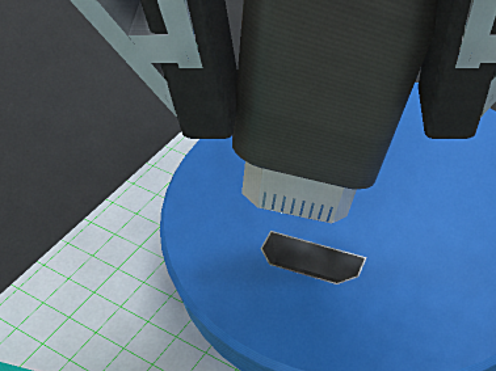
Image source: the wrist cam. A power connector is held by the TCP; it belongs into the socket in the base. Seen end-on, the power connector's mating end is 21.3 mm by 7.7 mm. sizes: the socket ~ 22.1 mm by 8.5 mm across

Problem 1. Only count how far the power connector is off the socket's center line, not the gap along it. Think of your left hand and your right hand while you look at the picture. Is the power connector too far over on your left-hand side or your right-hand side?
It's too far over on the left-hand side.

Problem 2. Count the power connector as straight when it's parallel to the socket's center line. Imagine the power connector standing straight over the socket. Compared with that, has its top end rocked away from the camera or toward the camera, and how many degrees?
Away from the camera, 3 degrees.

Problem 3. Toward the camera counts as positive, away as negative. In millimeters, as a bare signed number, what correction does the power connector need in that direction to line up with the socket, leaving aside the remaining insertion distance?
5.0

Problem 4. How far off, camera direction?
5.0 mm too far from the camera.

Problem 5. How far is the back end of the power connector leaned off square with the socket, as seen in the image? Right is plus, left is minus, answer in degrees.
15°

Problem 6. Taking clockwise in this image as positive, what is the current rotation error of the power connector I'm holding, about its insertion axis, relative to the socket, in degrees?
-20°

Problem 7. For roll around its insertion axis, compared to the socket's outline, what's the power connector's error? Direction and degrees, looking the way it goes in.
Counterclockwise 20°

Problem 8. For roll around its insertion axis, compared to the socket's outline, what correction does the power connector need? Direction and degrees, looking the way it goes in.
Clockwise 20°
